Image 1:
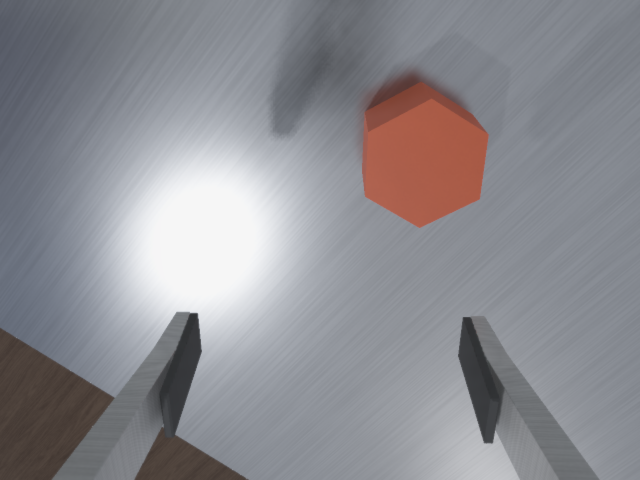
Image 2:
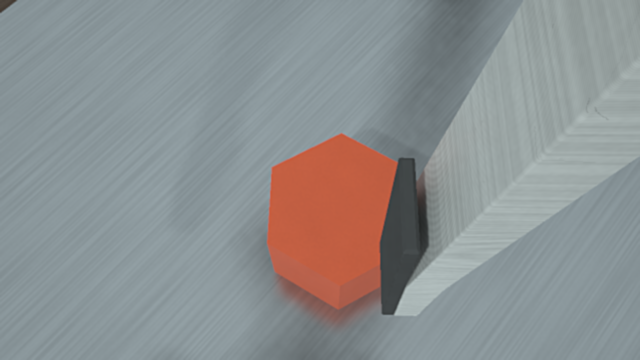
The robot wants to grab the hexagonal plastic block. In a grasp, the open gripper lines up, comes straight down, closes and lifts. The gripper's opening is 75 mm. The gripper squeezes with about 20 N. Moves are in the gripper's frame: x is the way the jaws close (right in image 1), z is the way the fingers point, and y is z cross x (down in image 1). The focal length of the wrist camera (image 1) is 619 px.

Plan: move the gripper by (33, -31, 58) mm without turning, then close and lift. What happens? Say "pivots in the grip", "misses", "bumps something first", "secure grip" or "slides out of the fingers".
secure grip

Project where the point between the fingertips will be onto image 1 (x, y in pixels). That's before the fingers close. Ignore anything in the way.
(425, 167)

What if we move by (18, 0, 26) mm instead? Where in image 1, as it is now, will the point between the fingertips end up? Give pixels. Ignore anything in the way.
(384, 289)

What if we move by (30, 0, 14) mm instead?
(428, 310)

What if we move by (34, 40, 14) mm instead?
(430, 411)

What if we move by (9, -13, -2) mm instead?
(361, 298)

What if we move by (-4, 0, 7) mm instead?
(316, 320)

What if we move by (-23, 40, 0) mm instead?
(256, 436)
